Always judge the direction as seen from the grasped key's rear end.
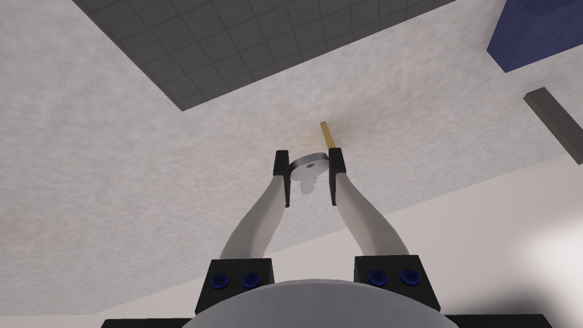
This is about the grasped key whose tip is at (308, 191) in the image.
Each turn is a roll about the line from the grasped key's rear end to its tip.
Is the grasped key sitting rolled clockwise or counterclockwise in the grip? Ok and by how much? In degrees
16° counterclockwise
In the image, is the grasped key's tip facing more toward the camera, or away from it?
Away
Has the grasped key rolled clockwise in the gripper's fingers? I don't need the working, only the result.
No
